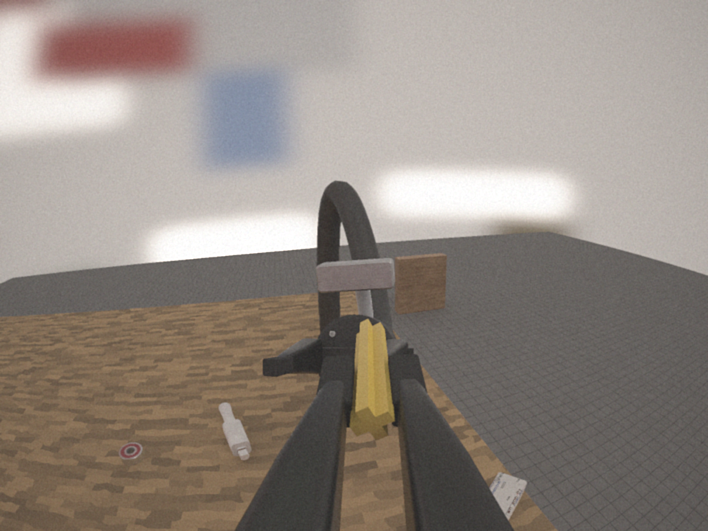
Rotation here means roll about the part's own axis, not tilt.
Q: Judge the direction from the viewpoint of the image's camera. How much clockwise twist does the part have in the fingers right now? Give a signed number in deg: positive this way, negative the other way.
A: -27.4
